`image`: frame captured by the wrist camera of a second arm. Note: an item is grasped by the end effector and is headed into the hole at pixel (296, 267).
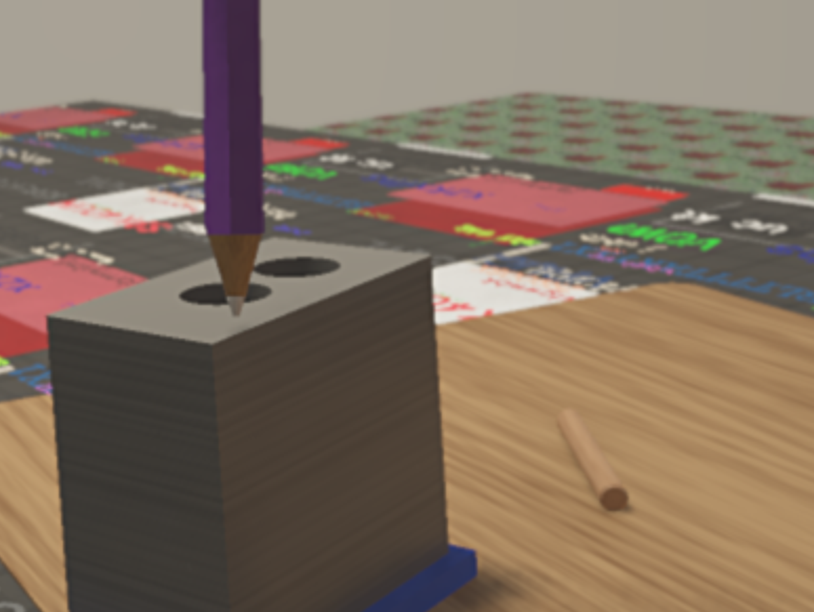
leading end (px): (236, 316)
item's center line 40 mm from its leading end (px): (231, 36)
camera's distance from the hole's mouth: 26.7 cm
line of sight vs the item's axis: 86.4°
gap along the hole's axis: 3 mm
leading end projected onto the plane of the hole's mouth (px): (237, 336)
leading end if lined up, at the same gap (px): (295, 250)
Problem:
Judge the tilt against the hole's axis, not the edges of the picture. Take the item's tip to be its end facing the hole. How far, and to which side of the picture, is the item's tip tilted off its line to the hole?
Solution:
2.7° to the left
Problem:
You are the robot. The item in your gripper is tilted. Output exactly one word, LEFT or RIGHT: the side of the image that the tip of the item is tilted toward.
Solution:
LEFT
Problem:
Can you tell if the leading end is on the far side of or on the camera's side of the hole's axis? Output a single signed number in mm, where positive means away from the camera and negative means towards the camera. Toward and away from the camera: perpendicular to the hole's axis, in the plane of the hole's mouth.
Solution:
-40
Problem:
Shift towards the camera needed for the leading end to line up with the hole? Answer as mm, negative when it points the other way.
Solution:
-40
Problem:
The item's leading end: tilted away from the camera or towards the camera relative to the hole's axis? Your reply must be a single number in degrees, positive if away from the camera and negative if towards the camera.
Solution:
-11.4
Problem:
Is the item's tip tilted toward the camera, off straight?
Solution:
Yes.
